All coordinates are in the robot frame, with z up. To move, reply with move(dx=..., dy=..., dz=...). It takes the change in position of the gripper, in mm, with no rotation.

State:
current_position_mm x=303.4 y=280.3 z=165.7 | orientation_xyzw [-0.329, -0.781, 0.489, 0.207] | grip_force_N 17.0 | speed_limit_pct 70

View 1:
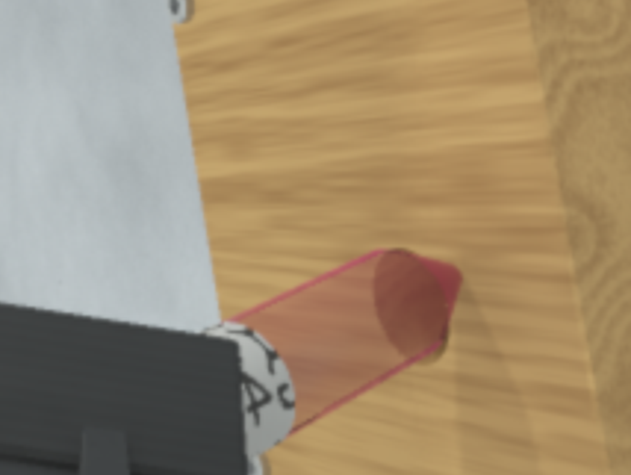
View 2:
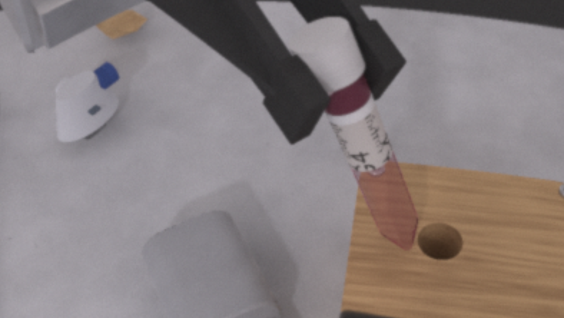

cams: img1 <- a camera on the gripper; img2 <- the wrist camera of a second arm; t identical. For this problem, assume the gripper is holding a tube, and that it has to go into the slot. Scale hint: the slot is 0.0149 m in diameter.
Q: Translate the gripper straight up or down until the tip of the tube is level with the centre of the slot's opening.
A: move(dx=0.0, dy=0.0, dz=-1.2)
